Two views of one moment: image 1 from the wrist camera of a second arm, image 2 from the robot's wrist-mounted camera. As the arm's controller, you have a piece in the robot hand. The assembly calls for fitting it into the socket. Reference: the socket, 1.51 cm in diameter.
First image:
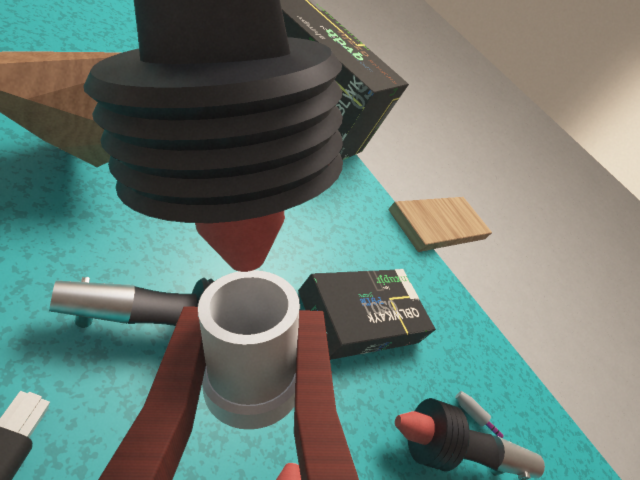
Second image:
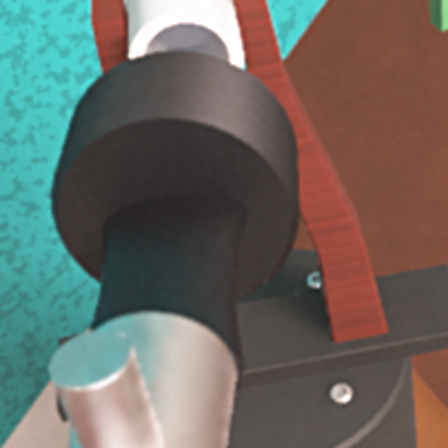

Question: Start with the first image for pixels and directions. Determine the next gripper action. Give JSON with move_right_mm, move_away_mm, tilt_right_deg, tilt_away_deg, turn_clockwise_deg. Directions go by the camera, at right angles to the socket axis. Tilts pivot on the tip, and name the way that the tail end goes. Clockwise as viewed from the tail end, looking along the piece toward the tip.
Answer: {"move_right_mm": 0.0, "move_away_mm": 0.0, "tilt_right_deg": 5, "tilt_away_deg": -6, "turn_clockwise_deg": 0}
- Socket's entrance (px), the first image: (249, 304)
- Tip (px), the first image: (247, 261)
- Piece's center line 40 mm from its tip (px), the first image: (208, 11)
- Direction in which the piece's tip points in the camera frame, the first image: [0.04, 0.84, 0.55]
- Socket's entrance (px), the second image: (186, 62)
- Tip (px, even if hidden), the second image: (190, 98)
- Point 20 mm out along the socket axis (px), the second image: (194, 130)
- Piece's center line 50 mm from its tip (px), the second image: (166, 293)
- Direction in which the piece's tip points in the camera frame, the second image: [-0.01, -0.66, 0.75]
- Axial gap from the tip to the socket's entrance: 11.0 mm
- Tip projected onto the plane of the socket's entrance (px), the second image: (186, 63)
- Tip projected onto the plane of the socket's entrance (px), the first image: (249, 304)
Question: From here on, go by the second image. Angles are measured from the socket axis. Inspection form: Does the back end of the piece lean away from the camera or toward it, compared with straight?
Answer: The back end leans 5° toward the camera.
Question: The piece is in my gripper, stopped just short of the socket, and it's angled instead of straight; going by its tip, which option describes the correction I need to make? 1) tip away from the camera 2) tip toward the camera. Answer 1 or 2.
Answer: 2
